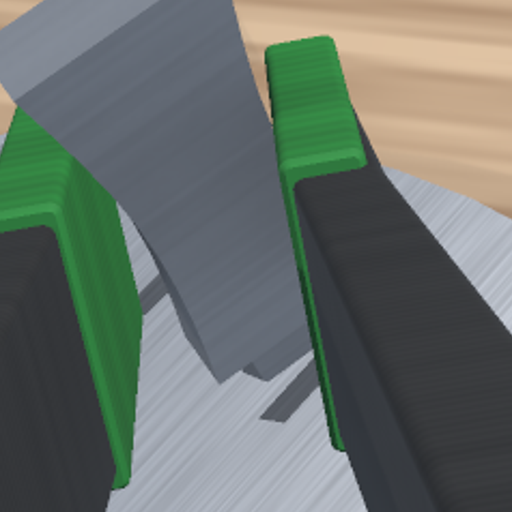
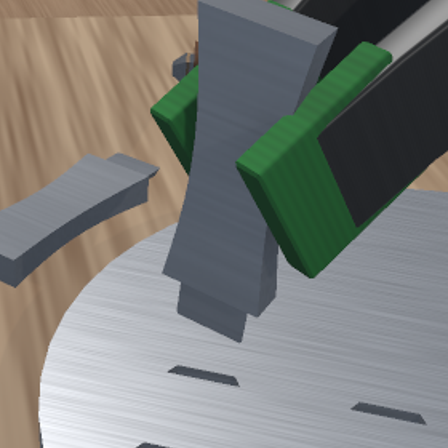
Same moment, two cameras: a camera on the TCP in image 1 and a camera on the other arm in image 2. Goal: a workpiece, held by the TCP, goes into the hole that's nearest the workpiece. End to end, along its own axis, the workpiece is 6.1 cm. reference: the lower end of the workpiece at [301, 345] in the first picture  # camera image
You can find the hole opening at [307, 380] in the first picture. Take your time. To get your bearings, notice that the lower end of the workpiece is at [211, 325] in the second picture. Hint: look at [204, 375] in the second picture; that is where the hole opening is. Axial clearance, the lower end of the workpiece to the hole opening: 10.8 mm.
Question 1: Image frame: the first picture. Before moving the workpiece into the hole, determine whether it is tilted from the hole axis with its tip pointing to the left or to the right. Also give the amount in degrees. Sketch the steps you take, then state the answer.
Tip at [301, 345]
50 mm back along its center line: [144, 81]
If it were straight, that would be at [212, 67]
The difference has a component of 69.2 px to the left
At about 12.04 px/mm, that's 69.2 / 12.04 = 5.7 mm
Its upper end leans asin(5.7 / 50) = 7° that way, so its tip points to the right
So: 7° right

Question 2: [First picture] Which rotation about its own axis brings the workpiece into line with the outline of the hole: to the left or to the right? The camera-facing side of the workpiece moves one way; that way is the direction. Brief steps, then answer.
Across its tip, its midline runs from [255, 379] to [347, 312]
Matched to the hole, that would run from [265, 388] to [337, 303]
So it's rolled about 15° to the left
So: right

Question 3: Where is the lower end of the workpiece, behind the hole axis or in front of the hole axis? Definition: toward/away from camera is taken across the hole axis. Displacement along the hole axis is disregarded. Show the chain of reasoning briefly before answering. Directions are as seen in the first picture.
The first picture: tip at [301, 345], hole at [307, 380]
The second picture: tip at [211, 325], hole at [204, 375]
Let g be the gap along the axis, d the offset away from the first picture's camera, and s the offset to the right in the first picture
s ≈ 0.6 mm
In the first picture it looks 3.8 mm out along the axis: 0.46 g + 0.89 d = 3.8
In the second picture it looks 9.3 mm out along the axis: 0.78 g - 0.45 d + 0.43 s = 9.3
Solving: g = 10.8 mm, d = -1.3 mm
So: in front

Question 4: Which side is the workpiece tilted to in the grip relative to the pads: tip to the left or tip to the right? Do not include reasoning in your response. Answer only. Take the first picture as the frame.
right
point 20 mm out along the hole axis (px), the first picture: [280, 296]
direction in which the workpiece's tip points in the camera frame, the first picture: [0.31, 0.56, 0.77]
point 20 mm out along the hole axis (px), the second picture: [212, 287]
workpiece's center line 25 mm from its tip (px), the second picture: [231, 214]
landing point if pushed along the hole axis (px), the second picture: [207, 370]
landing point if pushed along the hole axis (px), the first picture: [315, 388]

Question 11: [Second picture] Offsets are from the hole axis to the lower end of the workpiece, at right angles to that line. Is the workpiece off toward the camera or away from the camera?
away from the camera
